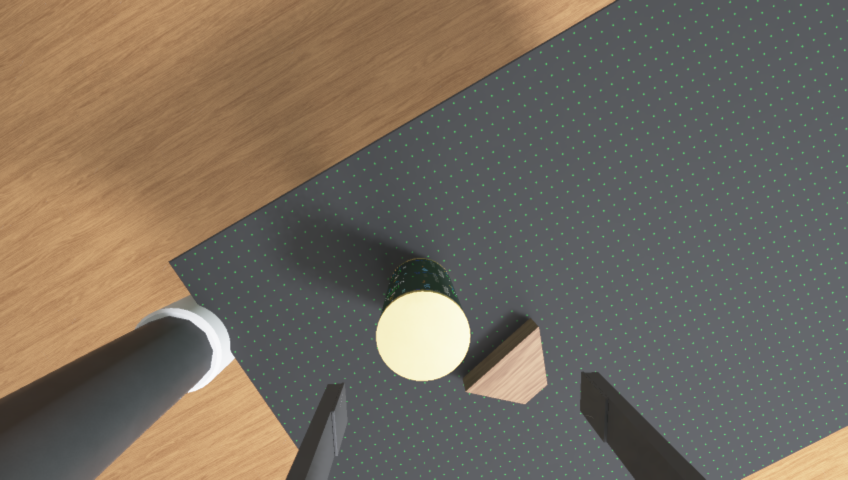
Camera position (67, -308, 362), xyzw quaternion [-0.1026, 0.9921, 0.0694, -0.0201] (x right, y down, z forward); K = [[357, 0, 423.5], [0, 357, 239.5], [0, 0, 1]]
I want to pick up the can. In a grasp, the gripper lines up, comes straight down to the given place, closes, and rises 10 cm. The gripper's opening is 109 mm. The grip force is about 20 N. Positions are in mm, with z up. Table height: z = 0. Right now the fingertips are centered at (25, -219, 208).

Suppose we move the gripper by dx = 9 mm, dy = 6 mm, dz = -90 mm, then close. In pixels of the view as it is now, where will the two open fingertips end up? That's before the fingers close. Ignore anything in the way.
(355, 332) and (507, 326)

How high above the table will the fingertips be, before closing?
118 mm

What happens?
It's held firmly, and lifts cleanly.

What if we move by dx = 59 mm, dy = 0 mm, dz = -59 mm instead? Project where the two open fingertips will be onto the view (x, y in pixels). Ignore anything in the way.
(269, 328) and (445, 320)

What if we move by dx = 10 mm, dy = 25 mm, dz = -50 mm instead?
(337, 387) and (516, 379)
